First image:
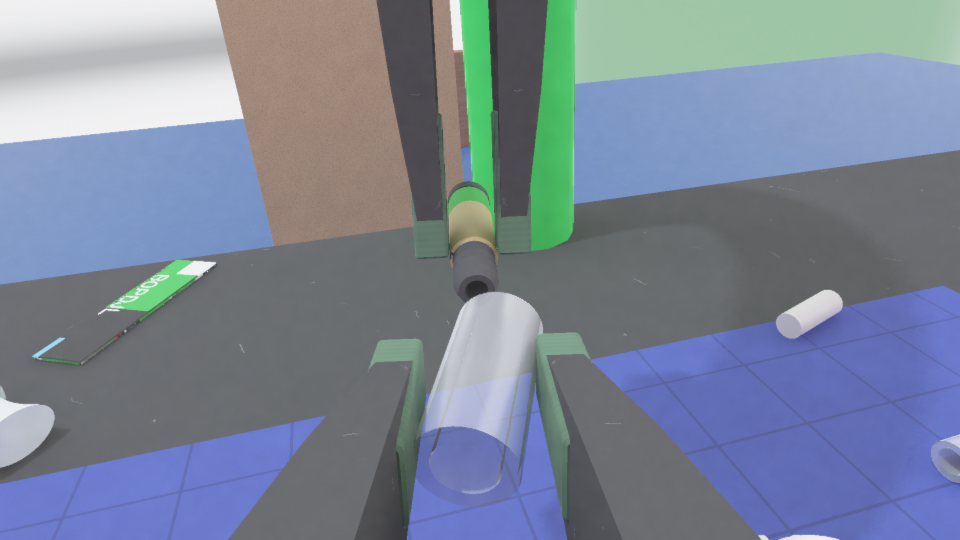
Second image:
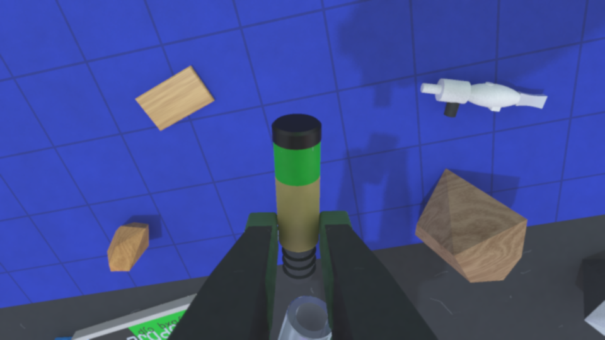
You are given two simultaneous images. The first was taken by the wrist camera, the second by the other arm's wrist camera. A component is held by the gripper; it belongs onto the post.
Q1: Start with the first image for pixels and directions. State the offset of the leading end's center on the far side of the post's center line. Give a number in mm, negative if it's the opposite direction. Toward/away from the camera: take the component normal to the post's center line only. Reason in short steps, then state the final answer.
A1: The first image: leading end at [500, 327], post at [476, 290]
The second image: leading end at [311, 316], post at [299, 274]
Let g be the gap along the axis, d the offset away from the first image's camera, and s the offset to the right in the first image
s ≈ 3.6 mm
In the first image it looks 6.9 mm out along the axis: 0.52 g + 0.85 d - 0.02 s = 6.9
In the second image it looks 12.4 mm out along the axis: 0.68 g - 0.73 d + 0.05 s = 12.4
Solving: g = 16.2 mm, d = -1.7 mm
=> -1.7
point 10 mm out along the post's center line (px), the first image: [479, 318]
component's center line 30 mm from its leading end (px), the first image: [467, 457]
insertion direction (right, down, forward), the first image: [-0.06, -0.49, 0.87]
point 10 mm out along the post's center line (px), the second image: [299, 297]
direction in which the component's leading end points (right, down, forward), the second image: [0.22, -0.83, -0.51]
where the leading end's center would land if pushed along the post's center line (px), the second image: [311, 279]
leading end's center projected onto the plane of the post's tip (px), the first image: [493, 281]

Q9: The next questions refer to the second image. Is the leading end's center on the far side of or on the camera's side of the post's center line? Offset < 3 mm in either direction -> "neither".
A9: neither
